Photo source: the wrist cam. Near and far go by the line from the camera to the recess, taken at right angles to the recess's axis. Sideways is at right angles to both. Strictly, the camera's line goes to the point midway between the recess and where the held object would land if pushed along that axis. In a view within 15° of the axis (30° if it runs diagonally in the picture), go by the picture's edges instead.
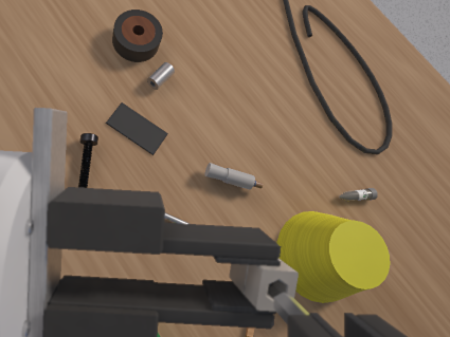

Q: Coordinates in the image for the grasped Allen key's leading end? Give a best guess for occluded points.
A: (282, 302)
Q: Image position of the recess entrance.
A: (277, 291)
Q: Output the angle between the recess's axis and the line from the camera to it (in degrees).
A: 38°
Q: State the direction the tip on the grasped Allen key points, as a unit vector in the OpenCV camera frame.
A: [0.00, -0.02, 1.00]
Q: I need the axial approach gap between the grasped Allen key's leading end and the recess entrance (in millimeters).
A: 4.0 mm
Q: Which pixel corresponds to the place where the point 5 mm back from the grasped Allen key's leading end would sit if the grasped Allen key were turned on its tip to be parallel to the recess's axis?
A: (291, 310)
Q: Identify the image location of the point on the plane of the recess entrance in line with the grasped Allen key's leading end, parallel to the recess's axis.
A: (276, 296)
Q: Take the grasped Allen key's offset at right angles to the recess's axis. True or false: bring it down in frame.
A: False
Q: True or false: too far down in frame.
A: True
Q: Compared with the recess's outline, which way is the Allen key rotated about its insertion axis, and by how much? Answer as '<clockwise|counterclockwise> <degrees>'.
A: counterclockwise 7
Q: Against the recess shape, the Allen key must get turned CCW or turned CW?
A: CW
